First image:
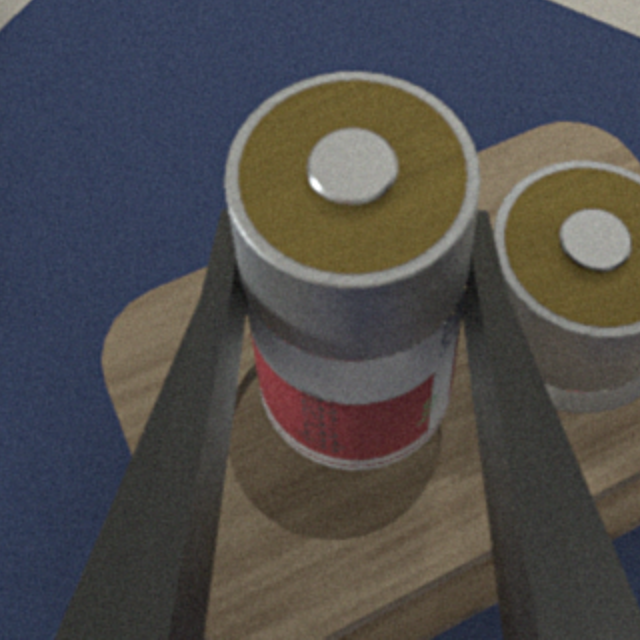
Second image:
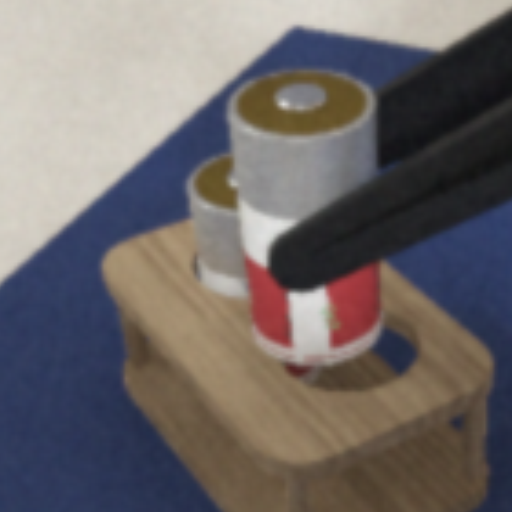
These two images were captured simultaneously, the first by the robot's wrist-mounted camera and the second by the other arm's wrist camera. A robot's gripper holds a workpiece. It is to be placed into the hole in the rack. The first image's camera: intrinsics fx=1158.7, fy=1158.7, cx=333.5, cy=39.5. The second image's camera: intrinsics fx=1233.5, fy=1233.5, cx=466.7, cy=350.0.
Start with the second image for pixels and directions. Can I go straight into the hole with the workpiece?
Not yet. Move the workpiece 0.61 cm right and 0.26 cm toward the camera. Then push it straight in.

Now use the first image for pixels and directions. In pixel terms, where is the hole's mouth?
(333, 428)

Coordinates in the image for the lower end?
(355, 373)

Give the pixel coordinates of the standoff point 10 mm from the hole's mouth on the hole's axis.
(332, 398)

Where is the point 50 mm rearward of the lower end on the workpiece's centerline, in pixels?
(352, 170)

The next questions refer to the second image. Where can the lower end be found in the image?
(317, 324)

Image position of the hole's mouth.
(349, 346)

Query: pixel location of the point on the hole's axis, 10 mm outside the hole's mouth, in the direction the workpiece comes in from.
(347, 306)

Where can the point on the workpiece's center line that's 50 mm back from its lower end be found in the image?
(302, 101)

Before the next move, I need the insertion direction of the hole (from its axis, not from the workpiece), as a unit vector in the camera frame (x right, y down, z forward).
[-0.02, 0.78, 0.62]

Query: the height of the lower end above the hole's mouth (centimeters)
0.39 cm

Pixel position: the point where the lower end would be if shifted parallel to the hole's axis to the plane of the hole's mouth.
(318, 339)

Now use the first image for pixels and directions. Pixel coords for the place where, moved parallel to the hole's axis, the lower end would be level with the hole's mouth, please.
(355, 385)
